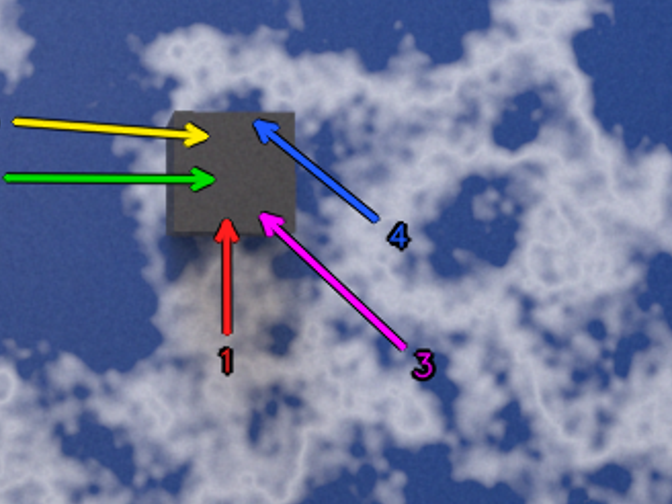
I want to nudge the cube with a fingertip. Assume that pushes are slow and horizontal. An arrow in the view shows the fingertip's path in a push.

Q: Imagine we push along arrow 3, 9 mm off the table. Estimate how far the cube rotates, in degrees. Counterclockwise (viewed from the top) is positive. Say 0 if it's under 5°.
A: 0
